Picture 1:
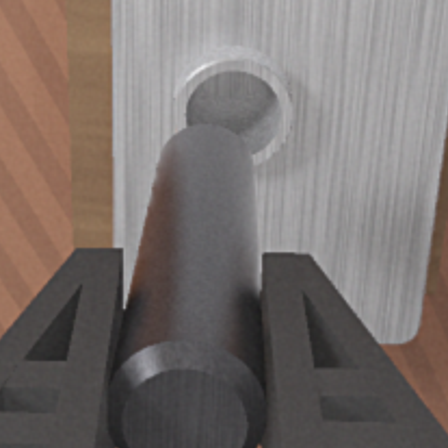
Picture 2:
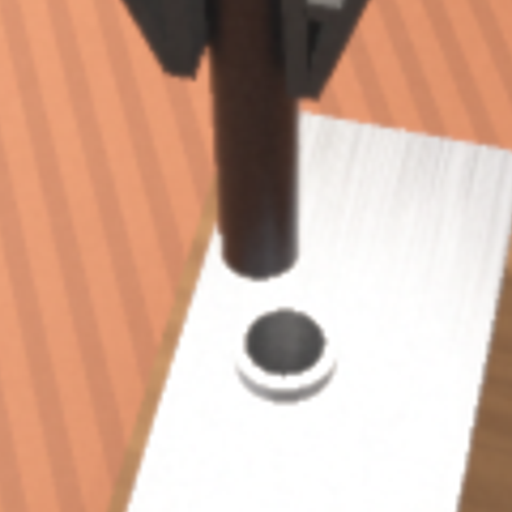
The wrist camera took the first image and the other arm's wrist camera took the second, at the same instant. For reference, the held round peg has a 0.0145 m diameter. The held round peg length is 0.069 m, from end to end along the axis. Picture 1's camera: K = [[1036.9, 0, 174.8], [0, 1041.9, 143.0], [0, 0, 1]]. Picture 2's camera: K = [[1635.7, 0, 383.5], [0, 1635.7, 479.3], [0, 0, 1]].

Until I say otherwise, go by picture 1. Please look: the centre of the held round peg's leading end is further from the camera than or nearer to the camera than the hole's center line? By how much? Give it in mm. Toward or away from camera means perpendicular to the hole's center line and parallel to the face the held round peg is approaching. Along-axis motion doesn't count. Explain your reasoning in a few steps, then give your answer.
Picture 1: tip at (206, 166), hole at (233, 115)
Picture 2: tip at (260, 258), hole at (285, 342)
Let g be the gap along the axis, d the offset away from picture 1's camera, and s the offset to the right in picture 1
s ≈ -4.6 mm
In picture 1 it looks 7.4 mm out along the axis: 0.4 g + 0.92 d + 0.03 s = 7.4
In picture 2 it looks 15.1 mm out along the axis: 0.55 g - 0.82 d - 0.14 s = 15.1
Solving: g = 23.4 mm, d = -2.0 mm
Answer: Nearer, 2.0 mm
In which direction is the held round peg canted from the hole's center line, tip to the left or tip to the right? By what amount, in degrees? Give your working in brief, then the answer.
Tip at (206, 166)
50 mm back along its center line: (192, 323)
If it were straight, that would be at (205, 375)
The difference has a component of 10.9 px to the left
At about 9.52 px/mm, that's 10.9 / 9.52 = 1.1 mm
Its rear end leans asin(1.1 / 50) = 1° that way, so its tip points to the right
Answer: Right, 1°
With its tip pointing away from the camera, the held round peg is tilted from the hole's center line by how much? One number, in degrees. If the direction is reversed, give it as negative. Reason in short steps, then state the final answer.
If it were straight, the held round peg would be seen about 26° from end-on
It's seen about 19° from end-on
Its rear end leans 26 - 19 = 7° nearer to the camera, so its tip points further from the camera
Answer: 7
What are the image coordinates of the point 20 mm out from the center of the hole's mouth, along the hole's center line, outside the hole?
(236, 167)
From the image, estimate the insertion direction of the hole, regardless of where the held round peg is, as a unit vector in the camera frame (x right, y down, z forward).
[0.03, -0.42, 0.91]
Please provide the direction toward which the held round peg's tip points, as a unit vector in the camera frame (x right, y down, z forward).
[0.06, -0.30, 0.95]
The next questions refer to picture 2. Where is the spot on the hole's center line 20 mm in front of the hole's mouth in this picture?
(284, 281)
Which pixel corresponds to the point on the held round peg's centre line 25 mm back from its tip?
(257, 154)
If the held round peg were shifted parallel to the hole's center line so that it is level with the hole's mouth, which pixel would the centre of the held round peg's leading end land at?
(263, 331)
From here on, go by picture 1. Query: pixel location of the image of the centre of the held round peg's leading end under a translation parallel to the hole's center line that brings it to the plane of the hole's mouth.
(206, 106)
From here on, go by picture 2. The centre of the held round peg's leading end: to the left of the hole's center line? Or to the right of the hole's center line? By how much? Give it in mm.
Left, 4.2 mm
